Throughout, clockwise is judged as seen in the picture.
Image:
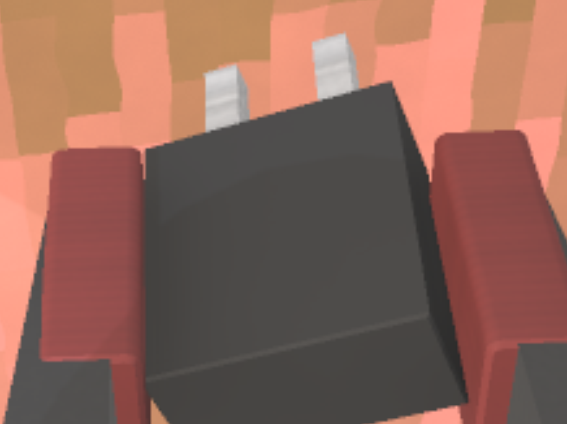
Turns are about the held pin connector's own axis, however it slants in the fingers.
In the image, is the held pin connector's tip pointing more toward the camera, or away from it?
Away
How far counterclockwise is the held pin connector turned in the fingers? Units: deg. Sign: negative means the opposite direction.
+19
